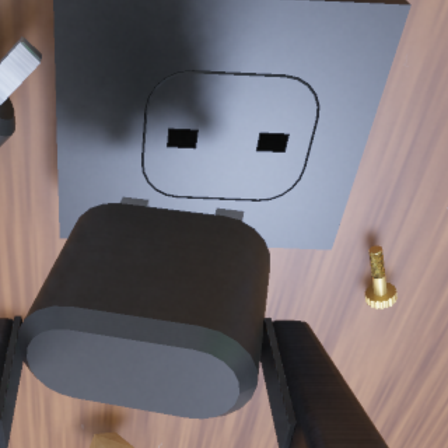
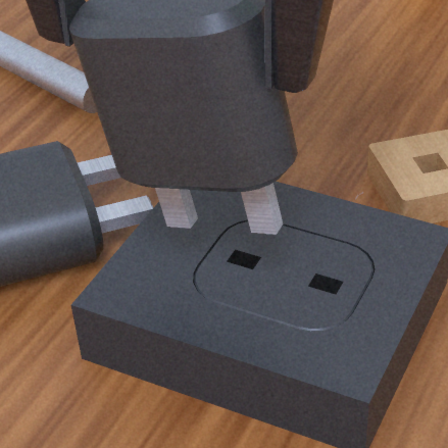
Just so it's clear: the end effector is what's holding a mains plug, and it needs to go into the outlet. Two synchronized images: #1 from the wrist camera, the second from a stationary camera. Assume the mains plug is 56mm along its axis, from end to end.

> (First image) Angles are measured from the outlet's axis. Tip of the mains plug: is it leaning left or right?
Right.

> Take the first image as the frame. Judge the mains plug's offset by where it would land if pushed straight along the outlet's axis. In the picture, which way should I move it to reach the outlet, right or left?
right

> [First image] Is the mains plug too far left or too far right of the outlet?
left

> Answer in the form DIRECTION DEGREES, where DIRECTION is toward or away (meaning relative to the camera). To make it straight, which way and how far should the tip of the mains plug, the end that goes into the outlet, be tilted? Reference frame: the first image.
toward 4.5

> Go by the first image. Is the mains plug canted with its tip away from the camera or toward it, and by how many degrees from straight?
Tip away from the camera, 4.5°

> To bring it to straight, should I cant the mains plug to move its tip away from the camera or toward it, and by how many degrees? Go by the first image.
Tip toward the camera, 4.5°

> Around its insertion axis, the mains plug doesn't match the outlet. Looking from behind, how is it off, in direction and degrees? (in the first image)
Counter-clockwise by 2.6°

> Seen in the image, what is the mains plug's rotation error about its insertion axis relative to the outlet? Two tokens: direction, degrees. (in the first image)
anticlockwise 2.6

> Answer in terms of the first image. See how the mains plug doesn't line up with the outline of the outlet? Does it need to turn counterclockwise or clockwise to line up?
clockwise

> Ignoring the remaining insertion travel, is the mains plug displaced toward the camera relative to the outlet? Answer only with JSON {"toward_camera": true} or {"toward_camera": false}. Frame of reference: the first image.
{"toward_camera": false}

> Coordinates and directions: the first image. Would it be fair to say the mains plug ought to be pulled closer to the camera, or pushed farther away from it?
pulled

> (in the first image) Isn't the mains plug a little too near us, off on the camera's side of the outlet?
No
